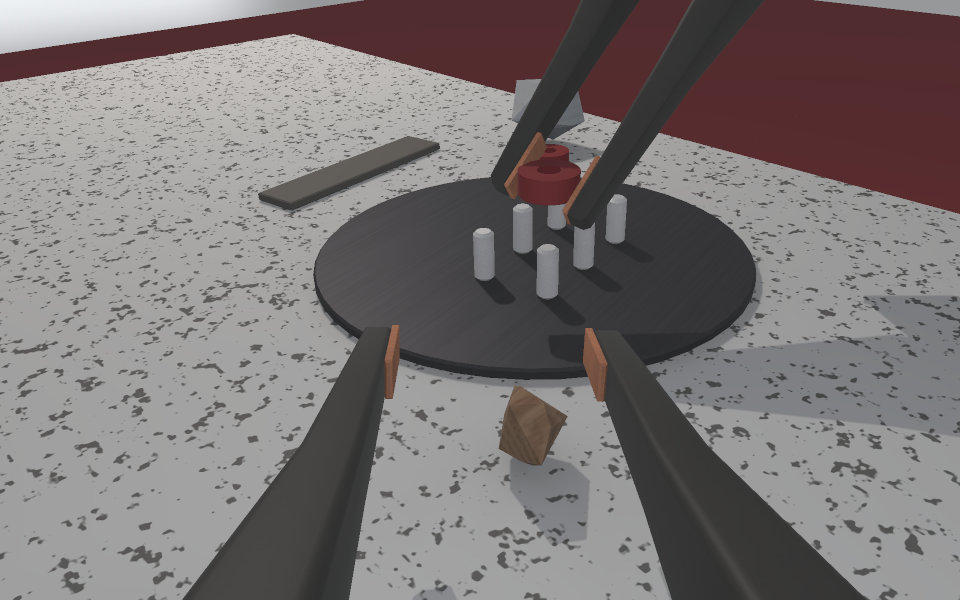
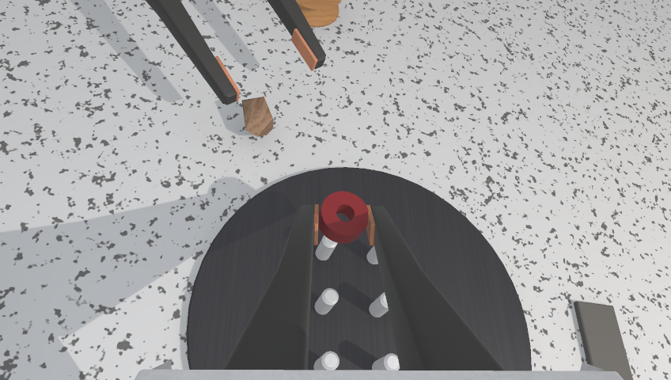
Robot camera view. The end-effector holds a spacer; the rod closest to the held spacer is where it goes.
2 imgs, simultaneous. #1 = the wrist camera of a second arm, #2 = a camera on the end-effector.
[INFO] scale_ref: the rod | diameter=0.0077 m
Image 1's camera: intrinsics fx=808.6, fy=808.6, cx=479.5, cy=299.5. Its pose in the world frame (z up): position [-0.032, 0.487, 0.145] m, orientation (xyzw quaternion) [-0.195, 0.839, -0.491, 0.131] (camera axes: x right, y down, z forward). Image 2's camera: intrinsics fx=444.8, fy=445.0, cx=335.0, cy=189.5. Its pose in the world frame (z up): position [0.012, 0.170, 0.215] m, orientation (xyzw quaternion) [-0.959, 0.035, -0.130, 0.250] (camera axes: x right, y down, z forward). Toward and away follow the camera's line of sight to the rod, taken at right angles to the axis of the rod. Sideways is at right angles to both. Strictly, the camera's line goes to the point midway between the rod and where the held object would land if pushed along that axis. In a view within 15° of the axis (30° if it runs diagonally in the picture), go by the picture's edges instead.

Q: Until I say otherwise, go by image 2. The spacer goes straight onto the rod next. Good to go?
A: Yes. It's lined up and straight, so slide it straight on.
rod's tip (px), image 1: x=548, y=247
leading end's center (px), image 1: x=548, y=194
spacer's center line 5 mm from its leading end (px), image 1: x=548, y=180
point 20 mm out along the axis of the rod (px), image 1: x=548, y=193
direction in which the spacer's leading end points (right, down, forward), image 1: [0.03, 0.88, 0.48]
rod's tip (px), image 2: x=330, y=239
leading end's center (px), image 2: x=340, y=221
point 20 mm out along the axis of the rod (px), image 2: x=340, y=221
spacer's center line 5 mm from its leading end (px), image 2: x=343, y=216
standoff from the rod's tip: 19.9 mm
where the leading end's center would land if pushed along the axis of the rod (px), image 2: x=330, y=239
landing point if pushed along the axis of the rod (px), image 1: x=547, y=247
